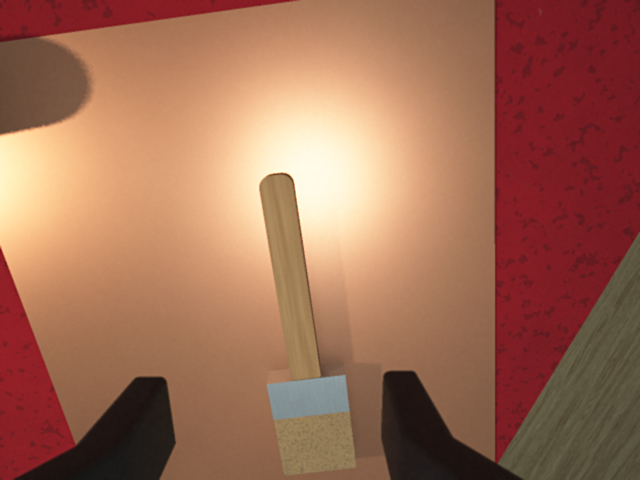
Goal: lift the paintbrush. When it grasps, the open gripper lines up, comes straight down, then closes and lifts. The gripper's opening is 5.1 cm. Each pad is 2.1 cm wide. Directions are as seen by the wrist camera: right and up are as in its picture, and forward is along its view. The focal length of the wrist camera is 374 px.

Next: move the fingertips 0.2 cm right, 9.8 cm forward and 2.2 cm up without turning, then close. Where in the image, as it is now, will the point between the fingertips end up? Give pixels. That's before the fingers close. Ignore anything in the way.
[303, 277]

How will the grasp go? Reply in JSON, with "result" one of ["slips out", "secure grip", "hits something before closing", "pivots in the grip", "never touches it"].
{"result": "never touches it"}

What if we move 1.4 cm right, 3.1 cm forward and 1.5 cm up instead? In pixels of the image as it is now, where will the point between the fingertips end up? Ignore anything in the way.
[331, 320]

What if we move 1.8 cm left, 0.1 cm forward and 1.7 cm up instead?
[205, 340]

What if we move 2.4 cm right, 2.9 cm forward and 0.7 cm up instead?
[362, 346]

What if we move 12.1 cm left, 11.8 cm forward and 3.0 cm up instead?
[83, 260]

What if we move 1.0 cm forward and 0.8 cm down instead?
[281, 424]

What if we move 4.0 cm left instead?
[112, 410]

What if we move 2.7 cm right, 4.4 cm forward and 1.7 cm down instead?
[367, 402]
